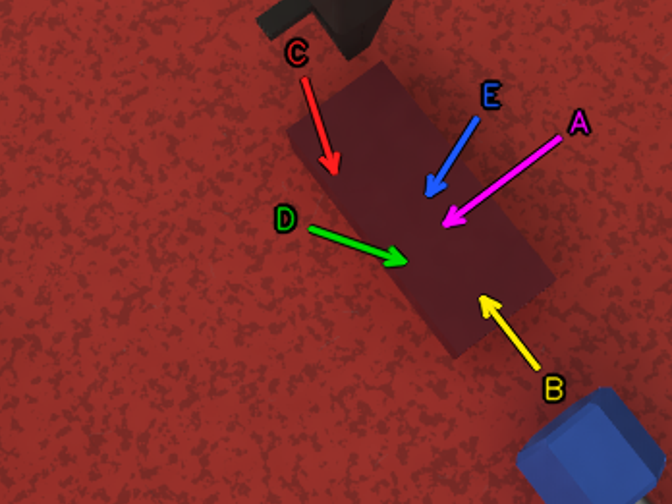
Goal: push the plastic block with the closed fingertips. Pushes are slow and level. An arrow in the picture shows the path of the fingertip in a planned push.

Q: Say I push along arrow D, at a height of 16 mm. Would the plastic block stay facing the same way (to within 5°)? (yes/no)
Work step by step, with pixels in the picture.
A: The push goes from [311, 228] to [403, 261].
In the picture, it goes mostly right.
The center of mass is at [418, 211].
The push's line passes below the center of mass.
Pushing right, below the center of mass, turns it counterclockwise.
Answer: no
